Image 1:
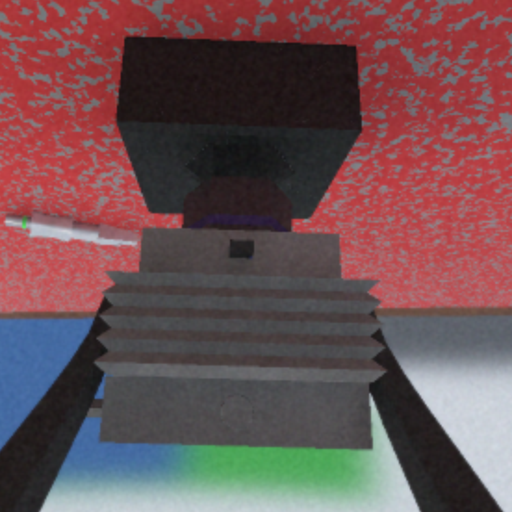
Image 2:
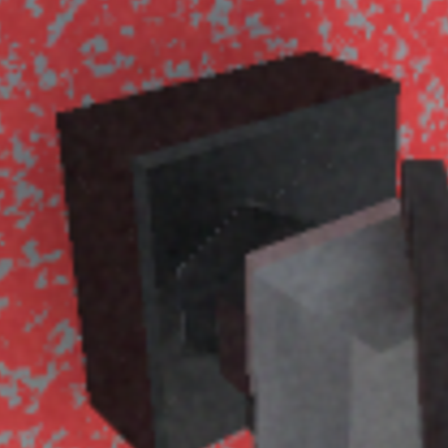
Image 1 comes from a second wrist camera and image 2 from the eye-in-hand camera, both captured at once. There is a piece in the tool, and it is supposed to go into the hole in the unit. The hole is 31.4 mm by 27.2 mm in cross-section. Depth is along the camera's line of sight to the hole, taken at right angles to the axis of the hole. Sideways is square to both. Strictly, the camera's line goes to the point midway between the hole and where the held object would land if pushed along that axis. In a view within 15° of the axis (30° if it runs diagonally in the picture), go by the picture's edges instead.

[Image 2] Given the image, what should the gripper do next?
It's lined up and straight, so slide it straight in.
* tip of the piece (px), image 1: [238, 196]
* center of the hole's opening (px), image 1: [238, 171]
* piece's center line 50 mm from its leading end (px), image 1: [234, 377]
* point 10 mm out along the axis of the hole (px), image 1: [237, 202]
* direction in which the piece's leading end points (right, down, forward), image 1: [0.03, -0.96, 0.28]
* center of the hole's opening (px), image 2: [250, 286]
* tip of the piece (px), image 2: [278, 304]
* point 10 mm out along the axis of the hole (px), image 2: [285, 308]
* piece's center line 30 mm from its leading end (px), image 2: [401, 384]
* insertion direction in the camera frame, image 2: [-0.64, -0.31, 0.71]
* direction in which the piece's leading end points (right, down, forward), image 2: [-0.64, -0.31, 0.70]
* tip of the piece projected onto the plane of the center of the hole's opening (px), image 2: [250, 286]
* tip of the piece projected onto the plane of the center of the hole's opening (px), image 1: [238, 170]
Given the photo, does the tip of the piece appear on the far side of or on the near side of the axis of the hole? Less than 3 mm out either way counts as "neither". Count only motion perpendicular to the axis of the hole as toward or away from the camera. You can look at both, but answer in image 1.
neither
